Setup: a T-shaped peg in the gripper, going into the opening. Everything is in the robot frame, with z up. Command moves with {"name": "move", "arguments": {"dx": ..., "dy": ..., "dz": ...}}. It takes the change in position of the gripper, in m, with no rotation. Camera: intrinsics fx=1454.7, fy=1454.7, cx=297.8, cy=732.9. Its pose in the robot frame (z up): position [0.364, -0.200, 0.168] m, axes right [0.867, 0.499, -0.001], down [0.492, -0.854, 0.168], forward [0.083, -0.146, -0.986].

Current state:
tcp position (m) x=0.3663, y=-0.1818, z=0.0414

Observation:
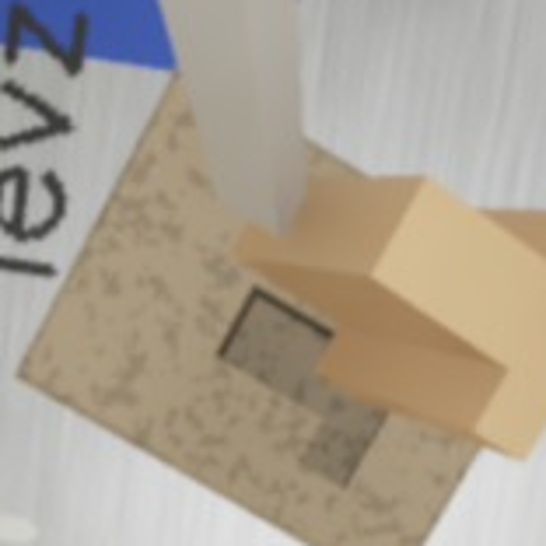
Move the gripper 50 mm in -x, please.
{"name": "move", "arguments": {"dx": -0.0500, "dy": 0.0000, "dz": 0.0000}}

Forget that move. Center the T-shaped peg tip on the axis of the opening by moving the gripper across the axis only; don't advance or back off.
{"name": "move", "arguments": {"dx": 0.0030, "dy": -0.0079, "dz": 0.0000}}
